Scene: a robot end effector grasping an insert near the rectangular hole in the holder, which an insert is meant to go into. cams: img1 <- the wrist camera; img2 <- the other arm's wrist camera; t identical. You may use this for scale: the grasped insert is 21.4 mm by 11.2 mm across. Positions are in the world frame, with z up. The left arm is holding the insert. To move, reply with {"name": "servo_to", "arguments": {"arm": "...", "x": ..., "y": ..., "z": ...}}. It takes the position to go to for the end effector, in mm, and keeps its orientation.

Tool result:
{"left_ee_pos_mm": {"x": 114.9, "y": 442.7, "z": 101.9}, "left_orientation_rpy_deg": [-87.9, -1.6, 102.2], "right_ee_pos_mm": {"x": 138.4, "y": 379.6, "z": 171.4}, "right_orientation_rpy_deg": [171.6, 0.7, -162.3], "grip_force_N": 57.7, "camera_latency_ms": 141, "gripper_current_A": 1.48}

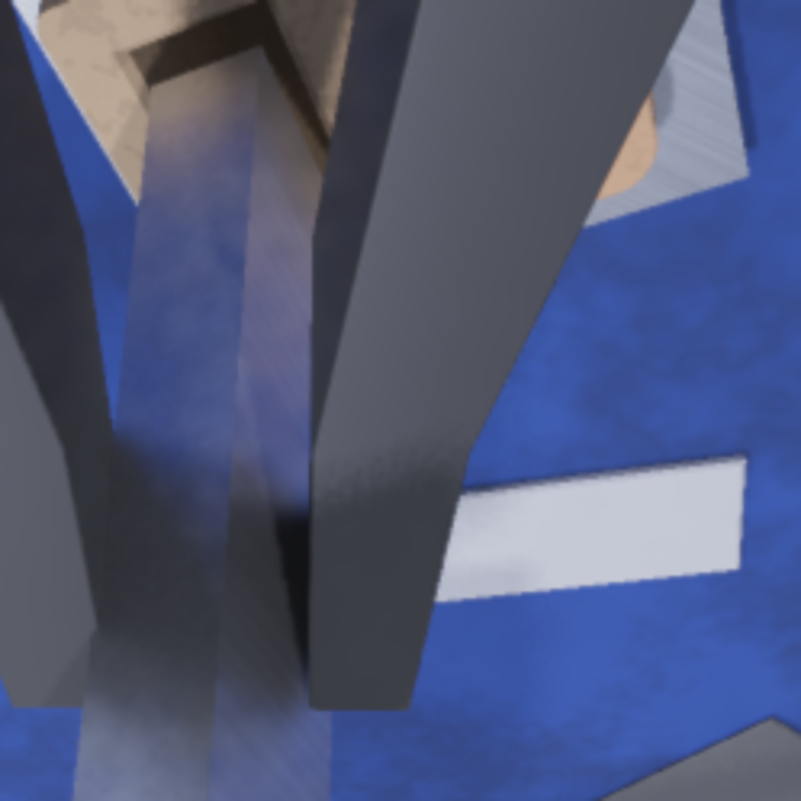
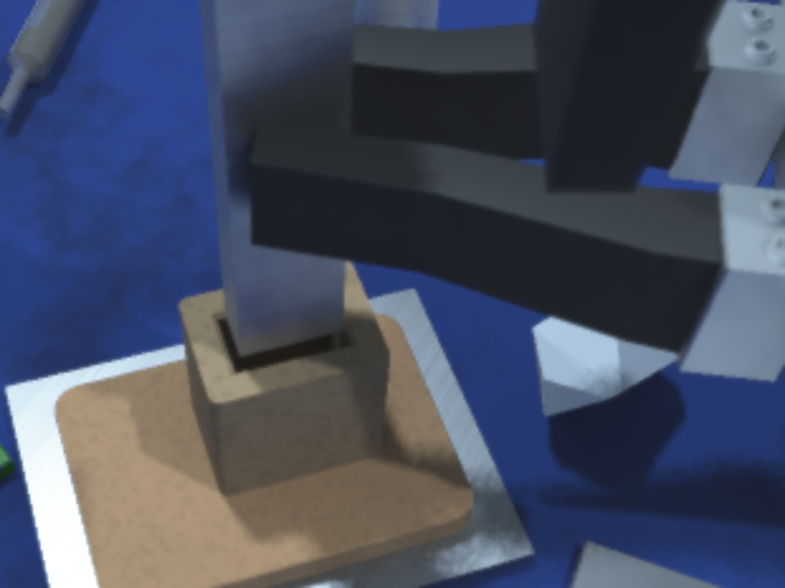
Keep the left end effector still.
{"name": "servo_to", "arguments": {"arm": "left", "x": 114.9, "y": 442.7, "z": 101.9}}
